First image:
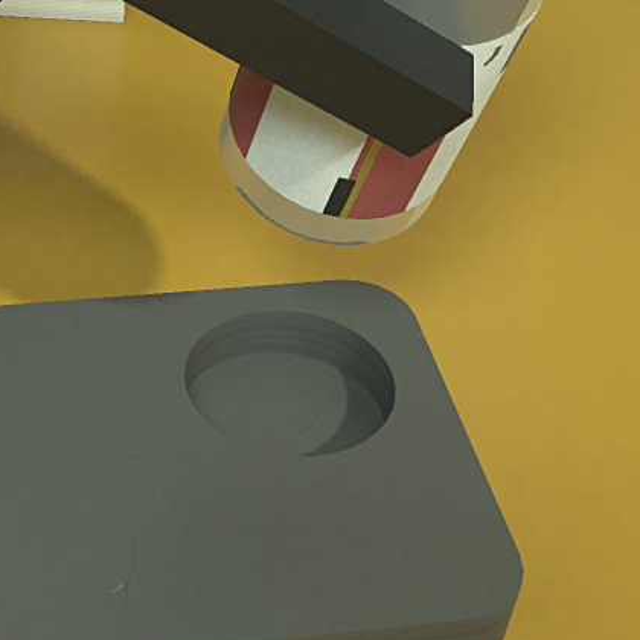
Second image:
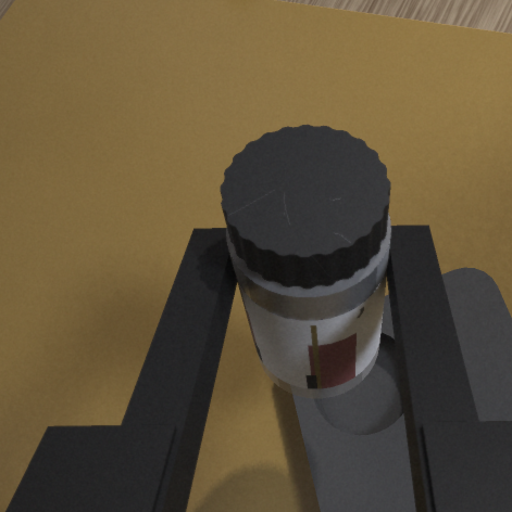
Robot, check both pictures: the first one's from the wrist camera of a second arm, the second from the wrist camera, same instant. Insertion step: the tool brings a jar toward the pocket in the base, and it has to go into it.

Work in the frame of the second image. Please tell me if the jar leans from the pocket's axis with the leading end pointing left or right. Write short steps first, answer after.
Leading end at (318, 342)
50 mm back along its center line: (310, 251)
If it were straight, that would be at (251, 282)
The difference has a component of 55.0 px right
At about 3.97 px/mm, that's 55.0 / 3.97 = 13.9 mm
Its back end leans asin(13.9 / 50) = 16° that way, so its leading end points left
So: Left

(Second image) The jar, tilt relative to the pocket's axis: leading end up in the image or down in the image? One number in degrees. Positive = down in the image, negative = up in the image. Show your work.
Leading end at (318, 342)
50 mm back along its center line: (310, 251)
If it were straight, that would be at (251, 282)
The difference has a component of 27.7 px up in the image
At about 3.85 px/mm, that's 27.7 / 3.85 = 7.2 mm
Its back end leans asin(7.2 / 50) = 8° that way, so its leading end points down in the image
So: +8

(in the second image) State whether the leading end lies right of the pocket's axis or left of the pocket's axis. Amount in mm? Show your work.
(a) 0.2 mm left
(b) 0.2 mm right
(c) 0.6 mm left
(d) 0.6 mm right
Leading end at (318, 342), pocket at (362, 380)
Gap along the axis ≈ 49.9 mm
Pushed straight in, it lands at (360, 381)
Its miss has a component of 1.6 px left
Scale that way ≈ 2.61 px/mm
Offset = 1.6 / 2.61 = 0.6 mm
So: c
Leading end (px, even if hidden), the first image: (326, 158)
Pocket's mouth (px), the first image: (289, 380)
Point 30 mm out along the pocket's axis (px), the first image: (310, 254)
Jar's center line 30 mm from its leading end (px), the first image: (380, 37)
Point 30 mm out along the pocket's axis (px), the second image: (338, 359)
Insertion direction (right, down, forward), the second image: [0.30, 0.41, 0.86]
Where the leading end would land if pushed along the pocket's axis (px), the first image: (289, 378)
